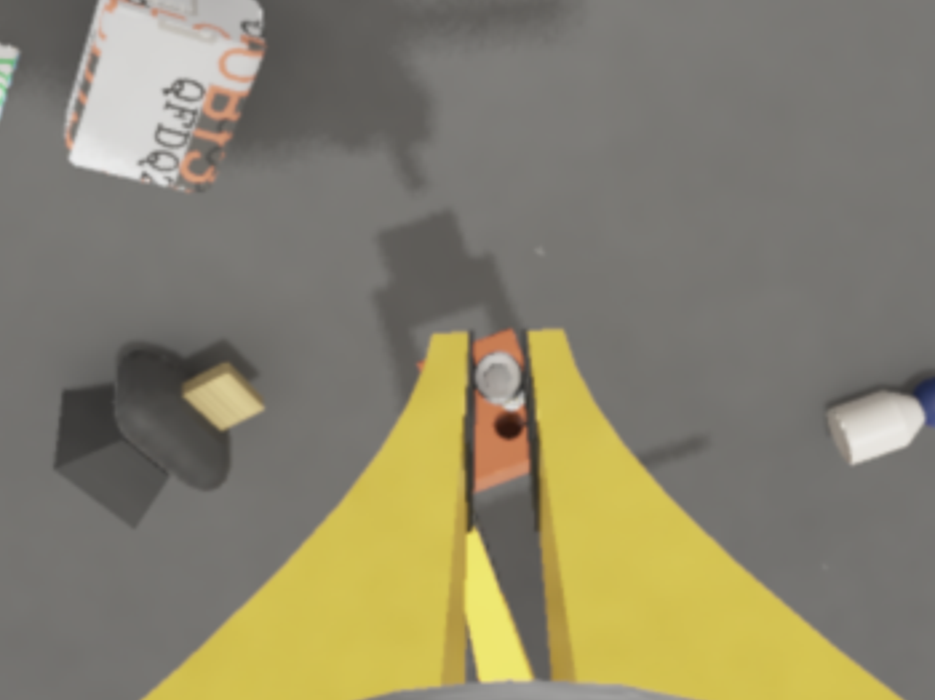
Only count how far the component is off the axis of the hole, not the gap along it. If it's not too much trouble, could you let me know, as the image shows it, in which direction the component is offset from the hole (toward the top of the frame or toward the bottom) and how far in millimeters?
Toward the top of the frame, 1 mm
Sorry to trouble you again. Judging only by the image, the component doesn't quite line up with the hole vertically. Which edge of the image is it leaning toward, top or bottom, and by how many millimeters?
Top, 1 mm
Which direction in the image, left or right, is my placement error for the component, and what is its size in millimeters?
Right, 1 mm
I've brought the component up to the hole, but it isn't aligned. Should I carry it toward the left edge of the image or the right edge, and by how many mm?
The left edge, 1 mm
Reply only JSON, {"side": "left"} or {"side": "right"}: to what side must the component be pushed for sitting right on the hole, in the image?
{"side": "left"}
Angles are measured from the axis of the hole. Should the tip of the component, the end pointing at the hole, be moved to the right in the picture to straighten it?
No
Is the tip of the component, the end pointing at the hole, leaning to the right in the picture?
Yes
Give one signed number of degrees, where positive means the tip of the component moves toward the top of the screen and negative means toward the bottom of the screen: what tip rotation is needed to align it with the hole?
-4
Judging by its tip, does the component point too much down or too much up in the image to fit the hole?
up
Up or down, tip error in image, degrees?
Up 4°
